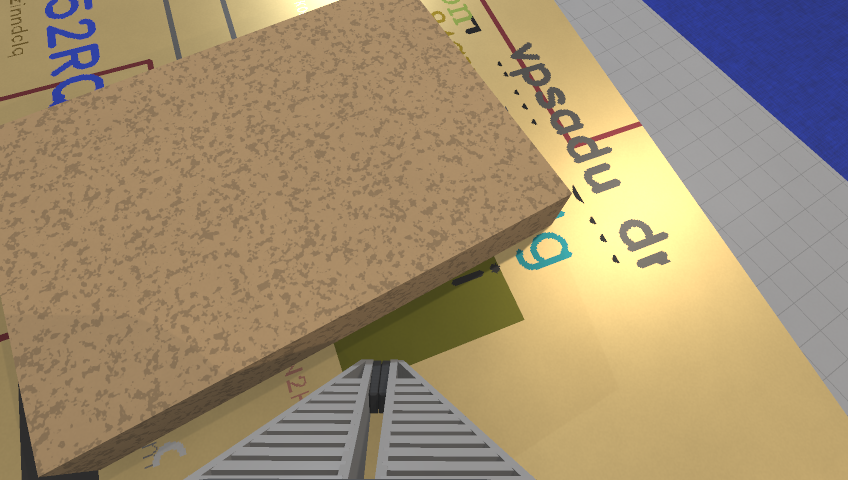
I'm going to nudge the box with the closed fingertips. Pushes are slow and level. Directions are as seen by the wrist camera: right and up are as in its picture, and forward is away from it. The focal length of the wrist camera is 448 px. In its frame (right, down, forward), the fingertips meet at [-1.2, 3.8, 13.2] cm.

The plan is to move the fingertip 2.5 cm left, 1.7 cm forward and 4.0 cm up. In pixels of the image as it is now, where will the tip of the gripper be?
[313, 233]

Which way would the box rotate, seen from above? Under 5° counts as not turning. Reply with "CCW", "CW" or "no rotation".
no rotation

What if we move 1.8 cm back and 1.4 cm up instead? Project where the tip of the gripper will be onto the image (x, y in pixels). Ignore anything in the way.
[375, 335]

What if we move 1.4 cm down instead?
[382, 417]

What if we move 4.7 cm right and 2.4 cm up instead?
[540, 286]
